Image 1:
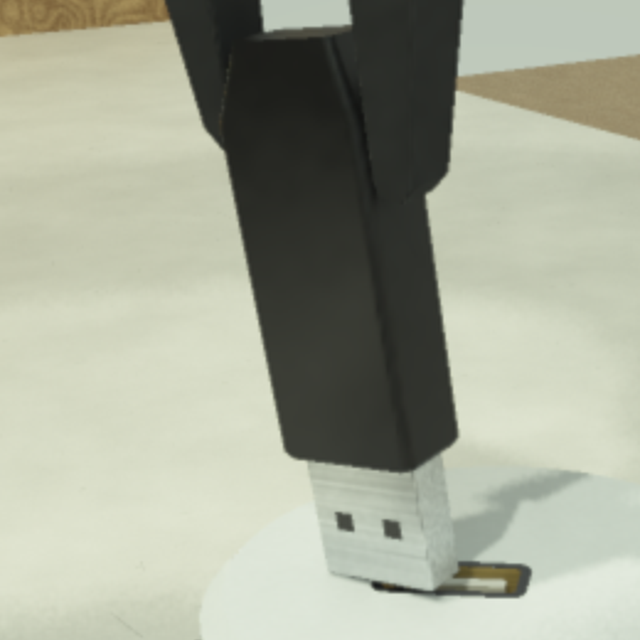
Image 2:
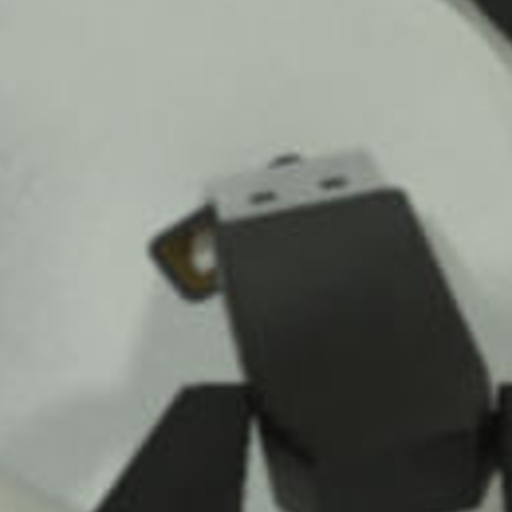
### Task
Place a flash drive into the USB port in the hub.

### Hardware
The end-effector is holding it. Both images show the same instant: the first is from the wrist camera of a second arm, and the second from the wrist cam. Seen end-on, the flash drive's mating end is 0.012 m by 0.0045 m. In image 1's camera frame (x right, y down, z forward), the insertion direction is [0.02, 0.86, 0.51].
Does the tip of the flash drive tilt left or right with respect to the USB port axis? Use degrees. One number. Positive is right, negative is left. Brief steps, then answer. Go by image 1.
Tip at (393, 572)
30 mm back along its center line: (337, 243)
If it were straight, that would be at (373, 243)
The difference has a component of 37.0 px left
At about 12.3 px/mm, that's 37.0 / 12.3 = 3.0 mm
Its rear end leans asin(3.0 / 30) = 6° that way, so its tip points right
=> 6
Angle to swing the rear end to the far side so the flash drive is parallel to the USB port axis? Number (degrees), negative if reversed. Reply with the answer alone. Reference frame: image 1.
-2
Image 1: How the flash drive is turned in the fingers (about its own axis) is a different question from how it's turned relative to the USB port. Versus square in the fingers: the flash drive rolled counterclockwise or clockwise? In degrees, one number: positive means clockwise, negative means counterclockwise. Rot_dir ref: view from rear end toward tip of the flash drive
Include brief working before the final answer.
Across its tip, its midline runs from (341, 563) to (446, 582)
Square in the fingers, that would run from (347, 559) to (440, 586)
So it's rolled about 9° counterclockwise
=> -9
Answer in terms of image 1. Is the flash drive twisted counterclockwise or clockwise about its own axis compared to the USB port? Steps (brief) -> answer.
Across its tip, its midline runs from (341, 563) to (446, 582)
Matched to the USB port, that would run from (329, 575) to (457, 569)
So it's rolled about 25° clockwise
=> Clockwise
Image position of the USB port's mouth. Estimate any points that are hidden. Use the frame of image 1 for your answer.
(452, 578)
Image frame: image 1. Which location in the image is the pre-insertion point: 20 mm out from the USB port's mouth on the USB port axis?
(444, 368)
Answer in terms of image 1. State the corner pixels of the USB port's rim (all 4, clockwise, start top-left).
(391, 563), (521, 569), (515, 593), (381, 586)
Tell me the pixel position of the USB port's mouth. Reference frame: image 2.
(242, 230)
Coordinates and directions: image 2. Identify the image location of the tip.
(292, 188)
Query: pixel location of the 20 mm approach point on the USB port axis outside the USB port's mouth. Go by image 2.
(248, 357)
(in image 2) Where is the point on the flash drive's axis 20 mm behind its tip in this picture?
(332, 299)
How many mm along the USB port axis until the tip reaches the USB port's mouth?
0.8 mm
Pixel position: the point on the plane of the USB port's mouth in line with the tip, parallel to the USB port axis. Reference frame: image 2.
(292, 184)
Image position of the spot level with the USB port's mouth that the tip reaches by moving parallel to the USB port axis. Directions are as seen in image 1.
(393, 580)
